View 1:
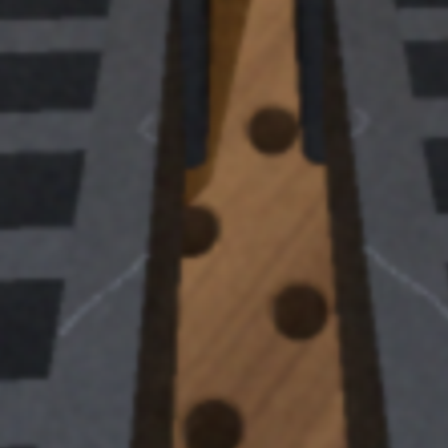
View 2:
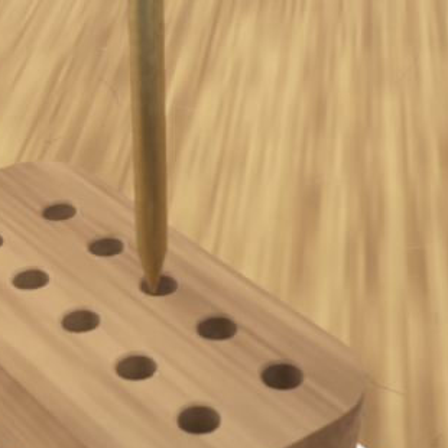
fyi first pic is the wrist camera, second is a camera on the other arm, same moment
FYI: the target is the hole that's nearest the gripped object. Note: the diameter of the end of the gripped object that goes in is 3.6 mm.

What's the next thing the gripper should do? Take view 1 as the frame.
Swing the gripped object's rear end 8 deg to the left, pivoting on its bottom. Move the gripped object 3 mm further from the camera. Then push it straight in.
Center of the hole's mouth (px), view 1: (191, 229)
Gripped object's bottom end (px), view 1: (186, 203)
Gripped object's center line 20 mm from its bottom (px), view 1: (209, 88)
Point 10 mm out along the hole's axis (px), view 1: (187, 181)
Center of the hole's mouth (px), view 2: (136, 365)
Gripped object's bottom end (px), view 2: (153, 292)
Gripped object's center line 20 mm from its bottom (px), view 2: (148, 116)
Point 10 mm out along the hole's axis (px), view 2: (132, 298)
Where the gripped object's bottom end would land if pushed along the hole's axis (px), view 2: (156, 368)
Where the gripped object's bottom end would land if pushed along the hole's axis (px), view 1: (190, 256)
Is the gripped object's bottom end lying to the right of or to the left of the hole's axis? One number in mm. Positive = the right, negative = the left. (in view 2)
3
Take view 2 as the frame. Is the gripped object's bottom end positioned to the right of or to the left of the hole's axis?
Right
